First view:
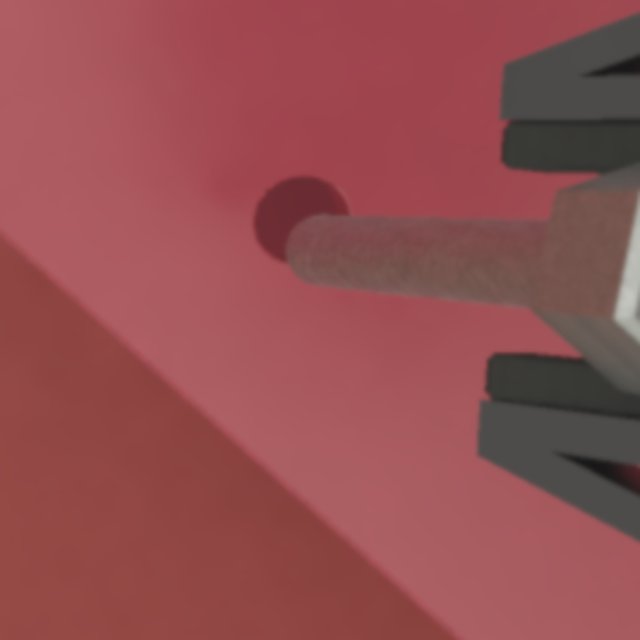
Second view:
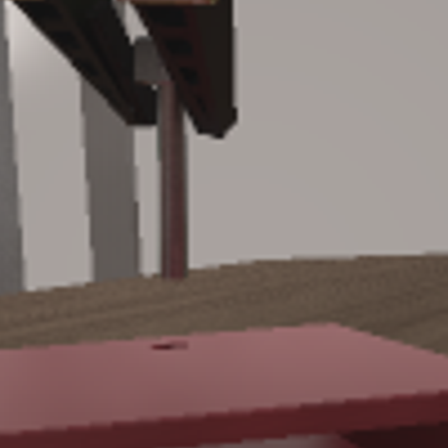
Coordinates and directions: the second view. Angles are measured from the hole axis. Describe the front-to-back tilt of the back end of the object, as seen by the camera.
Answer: Leaning toward the camera
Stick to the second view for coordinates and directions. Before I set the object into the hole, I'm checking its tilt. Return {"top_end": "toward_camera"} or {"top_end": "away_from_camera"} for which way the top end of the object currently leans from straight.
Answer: {"top_end": "toward_camera"}
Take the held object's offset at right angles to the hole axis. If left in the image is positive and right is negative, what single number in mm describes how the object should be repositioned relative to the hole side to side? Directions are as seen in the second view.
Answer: +1.5 mm
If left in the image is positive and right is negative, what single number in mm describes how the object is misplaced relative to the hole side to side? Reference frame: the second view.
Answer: -1.5 mm
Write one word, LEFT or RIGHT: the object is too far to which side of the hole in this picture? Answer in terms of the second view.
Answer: RIGHT
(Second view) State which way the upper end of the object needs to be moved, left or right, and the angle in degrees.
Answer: Left, 3 degrees
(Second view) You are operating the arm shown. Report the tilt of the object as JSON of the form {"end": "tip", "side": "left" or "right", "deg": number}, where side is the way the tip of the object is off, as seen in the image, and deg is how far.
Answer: {"end": "tip", "side": "left", "deg": 3}
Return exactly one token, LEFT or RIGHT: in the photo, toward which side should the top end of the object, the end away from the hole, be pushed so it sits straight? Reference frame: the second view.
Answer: LEFT
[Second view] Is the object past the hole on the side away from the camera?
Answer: Yes
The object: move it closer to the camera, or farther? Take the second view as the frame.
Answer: Closer
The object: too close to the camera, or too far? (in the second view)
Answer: Too far
